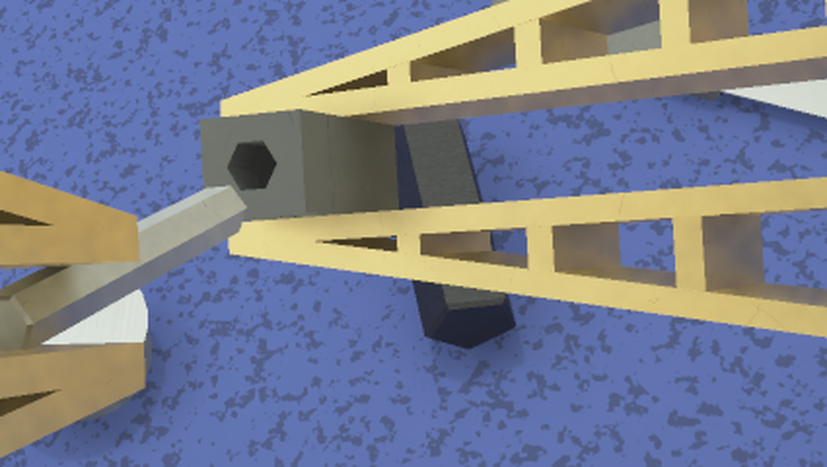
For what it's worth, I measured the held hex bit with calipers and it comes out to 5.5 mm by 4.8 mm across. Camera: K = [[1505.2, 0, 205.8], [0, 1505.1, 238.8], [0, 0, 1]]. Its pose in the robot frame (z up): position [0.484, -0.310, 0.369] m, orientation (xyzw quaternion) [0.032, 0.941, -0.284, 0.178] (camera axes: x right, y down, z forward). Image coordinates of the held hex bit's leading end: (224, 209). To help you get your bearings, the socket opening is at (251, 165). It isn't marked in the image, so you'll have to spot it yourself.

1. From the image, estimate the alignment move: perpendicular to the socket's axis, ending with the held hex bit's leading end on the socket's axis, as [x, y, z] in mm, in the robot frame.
[0.6, -4.2, 2.5]
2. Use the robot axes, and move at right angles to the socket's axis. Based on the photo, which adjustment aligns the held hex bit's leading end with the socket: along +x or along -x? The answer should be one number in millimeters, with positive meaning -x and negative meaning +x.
-1
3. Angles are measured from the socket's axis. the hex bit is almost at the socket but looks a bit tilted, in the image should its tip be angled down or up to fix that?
its tip should be angled down.
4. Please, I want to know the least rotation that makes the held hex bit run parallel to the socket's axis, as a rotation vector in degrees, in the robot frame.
[13, -4, 1]
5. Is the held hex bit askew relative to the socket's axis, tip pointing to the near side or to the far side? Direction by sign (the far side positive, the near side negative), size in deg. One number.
-1
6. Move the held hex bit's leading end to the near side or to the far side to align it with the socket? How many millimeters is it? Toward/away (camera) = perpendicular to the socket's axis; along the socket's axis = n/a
Far side, 2 mm
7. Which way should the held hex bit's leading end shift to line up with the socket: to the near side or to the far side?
Far side
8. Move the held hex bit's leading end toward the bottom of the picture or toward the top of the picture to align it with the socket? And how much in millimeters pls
Up, 5 mm
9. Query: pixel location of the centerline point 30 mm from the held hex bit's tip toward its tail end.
(65, 293)
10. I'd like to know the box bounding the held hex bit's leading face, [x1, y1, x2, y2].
[201, 185, 247, 232]
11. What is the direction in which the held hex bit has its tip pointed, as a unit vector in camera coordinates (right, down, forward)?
[0.46, -0.25, 0.85]
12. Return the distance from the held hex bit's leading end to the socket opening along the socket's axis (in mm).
10 mm
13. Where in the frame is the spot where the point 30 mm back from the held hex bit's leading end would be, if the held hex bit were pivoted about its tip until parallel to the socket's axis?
(68, 206)
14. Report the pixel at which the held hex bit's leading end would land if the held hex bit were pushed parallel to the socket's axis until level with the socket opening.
(263, 209)
